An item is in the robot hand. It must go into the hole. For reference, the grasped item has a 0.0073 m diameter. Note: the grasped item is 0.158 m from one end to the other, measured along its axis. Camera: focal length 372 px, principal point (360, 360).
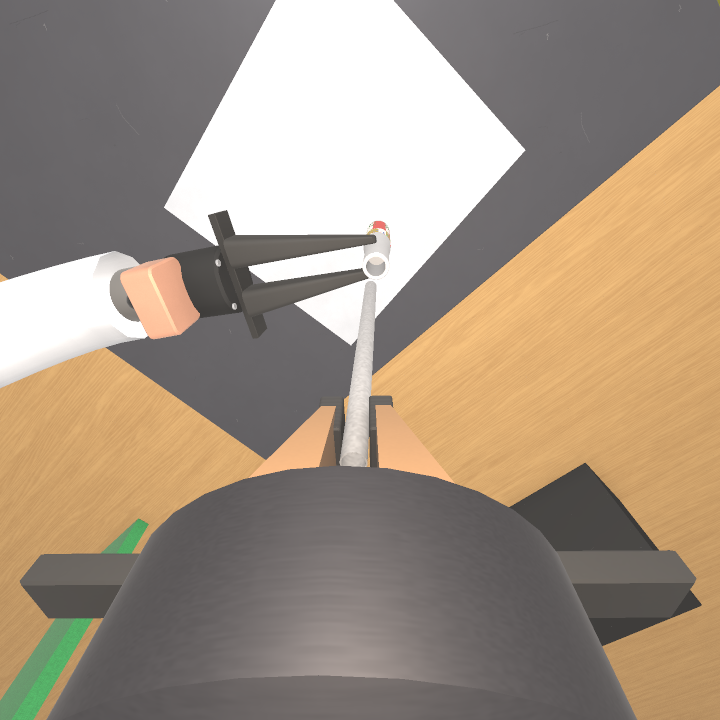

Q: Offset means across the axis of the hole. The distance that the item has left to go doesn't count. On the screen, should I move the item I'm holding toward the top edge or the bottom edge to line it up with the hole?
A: top
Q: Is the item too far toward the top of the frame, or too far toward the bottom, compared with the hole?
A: Too far toward the bottom
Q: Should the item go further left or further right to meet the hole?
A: right
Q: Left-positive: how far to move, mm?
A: -2.9 mm
